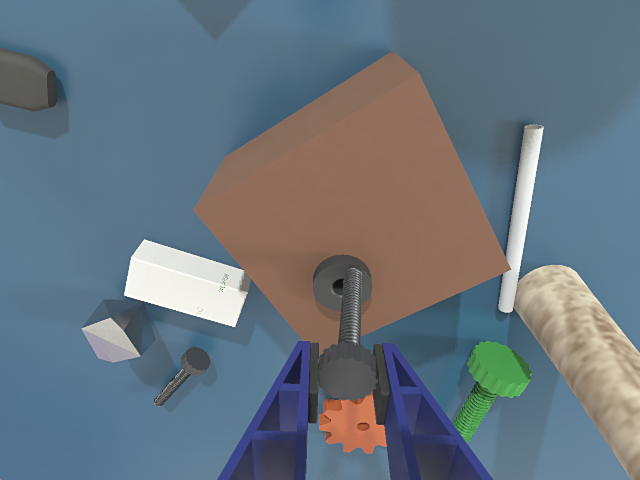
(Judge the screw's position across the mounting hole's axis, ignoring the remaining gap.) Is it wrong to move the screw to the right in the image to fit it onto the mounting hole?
Yes
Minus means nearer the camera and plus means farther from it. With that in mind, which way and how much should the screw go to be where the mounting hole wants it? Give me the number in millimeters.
+5.2 mm
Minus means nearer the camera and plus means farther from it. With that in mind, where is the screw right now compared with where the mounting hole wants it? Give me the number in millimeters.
-5.2 mm
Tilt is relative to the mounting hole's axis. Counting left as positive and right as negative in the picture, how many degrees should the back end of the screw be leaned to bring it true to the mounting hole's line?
-5°
